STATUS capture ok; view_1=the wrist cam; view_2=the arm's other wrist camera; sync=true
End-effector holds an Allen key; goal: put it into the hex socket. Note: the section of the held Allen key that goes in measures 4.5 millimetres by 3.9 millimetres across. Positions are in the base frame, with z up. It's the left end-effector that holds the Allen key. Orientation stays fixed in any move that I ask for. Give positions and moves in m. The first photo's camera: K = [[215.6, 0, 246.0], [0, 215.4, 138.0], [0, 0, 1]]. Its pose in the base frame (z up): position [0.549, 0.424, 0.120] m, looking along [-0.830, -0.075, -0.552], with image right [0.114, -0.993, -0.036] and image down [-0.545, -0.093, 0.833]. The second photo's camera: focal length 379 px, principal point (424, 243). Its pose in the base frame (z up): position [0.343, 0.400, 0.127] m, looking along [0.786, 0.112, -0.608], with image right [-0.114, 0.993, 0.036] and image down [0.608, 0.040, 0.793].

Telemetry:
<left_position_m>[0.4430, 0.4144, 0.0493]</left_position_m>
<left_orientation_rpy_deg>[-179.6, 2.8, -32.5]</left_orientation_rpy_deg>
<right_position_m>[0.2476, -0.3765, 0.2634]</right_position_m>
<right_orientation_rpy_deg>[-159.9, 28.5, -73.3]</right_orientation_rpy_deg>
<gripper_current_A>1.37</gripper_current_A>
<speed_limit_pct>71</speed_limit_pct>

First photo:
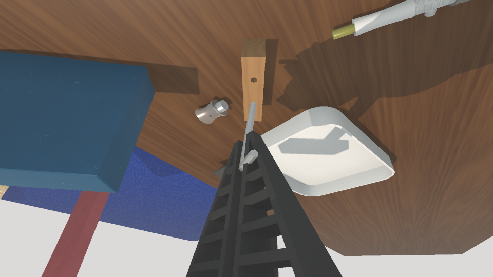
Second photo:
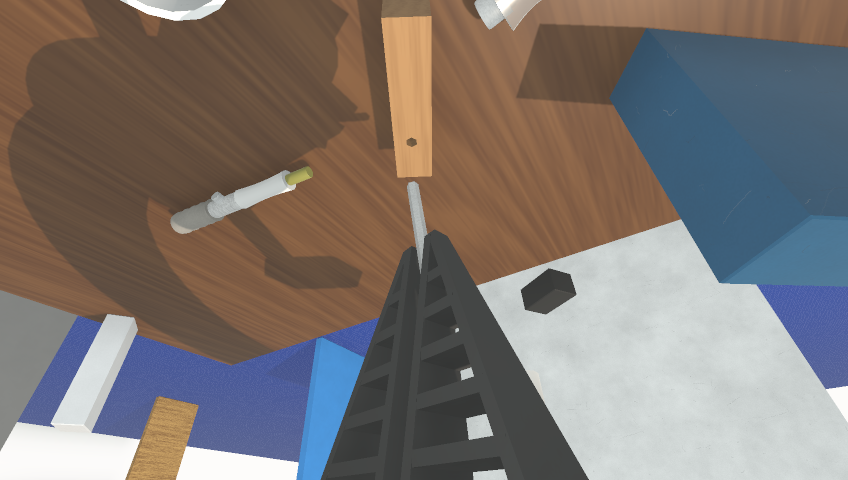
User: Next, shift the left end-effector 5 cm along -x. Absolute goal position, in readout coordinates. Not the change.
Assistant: [0.3930, 0.4144, 0.0493]
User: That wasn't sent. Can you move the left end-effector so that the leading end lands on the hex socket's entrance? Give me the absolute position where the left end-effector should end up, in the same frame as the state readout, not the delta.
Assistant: [0.4418, 0.4143, 0.0251]
